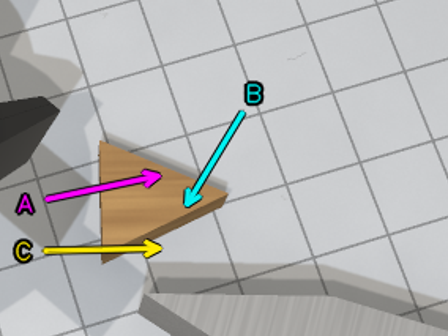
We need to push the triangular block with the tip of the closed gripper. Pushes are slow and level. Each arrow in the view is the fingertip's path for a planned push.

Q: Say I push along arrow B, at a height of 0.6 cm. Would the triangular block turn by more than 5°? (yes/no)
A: yes
